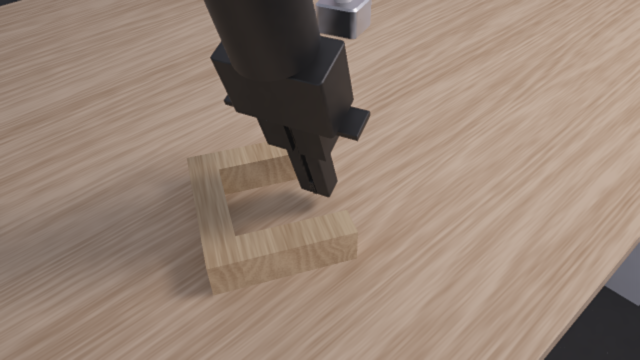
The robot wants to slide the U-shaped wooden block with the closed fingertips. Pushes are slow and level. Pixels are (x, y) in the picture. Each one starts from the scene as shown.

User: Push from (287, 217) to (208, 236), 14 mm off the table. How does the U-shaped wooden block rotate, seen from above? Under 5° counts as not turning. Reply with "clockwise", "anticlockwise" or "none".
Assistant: clockwise

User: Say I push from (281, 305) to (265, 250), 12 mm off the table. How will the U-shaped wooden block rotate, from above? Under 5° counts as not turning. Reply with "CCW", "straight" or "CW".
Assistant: straight

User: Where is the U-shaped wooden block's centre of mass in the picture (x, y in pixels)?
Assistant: (253, 208)

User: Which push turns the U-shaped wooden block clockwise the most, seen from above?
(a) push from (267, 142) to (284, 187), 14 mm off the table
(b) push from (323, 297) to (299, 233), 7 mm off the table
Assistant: (a)

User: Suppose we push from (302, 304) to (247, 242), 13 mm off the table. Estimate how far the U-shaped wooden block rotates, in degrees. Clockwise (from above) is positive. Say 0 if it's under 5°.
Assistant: 11

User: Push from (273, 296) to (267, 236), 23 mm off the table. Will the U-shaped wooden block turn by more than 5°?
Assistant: No

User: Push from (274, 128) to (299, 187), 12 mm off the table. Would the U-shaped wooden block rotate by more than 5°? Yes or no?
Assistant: Yes

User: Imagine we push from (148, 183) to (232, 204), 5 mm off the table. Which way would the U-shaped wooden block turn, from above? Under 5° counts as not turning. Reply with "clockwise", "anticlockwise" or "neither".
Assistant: clockwise
